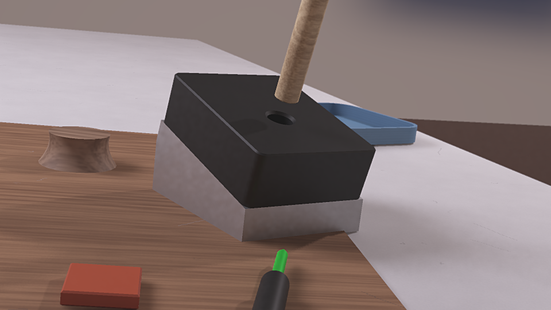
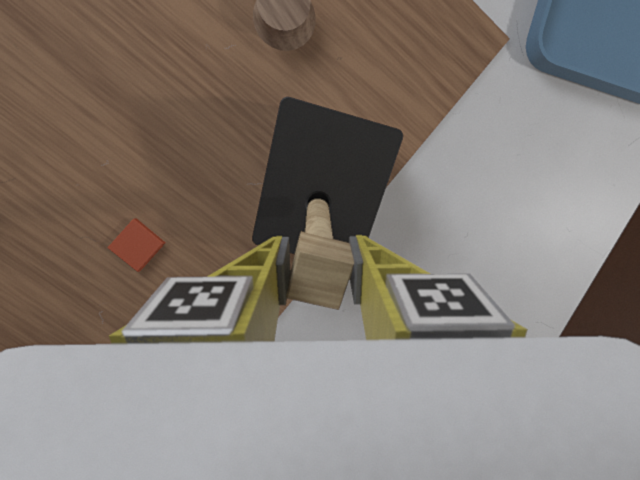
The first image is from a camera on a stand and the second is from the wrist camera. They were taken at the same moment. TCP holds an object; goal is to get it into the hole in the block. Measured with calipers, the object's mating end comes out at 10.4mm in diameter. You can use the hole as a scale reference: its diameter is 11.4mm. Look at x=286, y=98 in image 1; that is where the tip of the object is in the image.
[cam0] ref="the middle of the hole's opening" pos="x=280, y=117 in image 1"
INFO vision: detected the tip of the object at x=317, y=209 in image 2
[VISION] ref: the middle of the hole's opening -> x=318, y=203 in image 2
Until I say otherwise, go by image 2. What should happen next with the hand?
It's lined up and straight, so slide it straight in.
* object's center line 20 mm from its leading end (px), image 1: x=299, y=55
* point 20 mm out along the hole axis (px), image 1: x=293, y=74
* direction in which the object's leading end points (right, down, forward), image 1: [-0.26, 0.88, 0.40]
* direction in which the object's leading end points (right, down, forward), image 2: [-0.02, -0.35, 0.94]
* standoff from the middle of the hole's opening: 9.0 mm
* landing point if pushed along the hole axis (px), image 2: x=317, y=204
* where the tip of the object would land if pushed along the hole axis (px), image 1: x=280, y=117
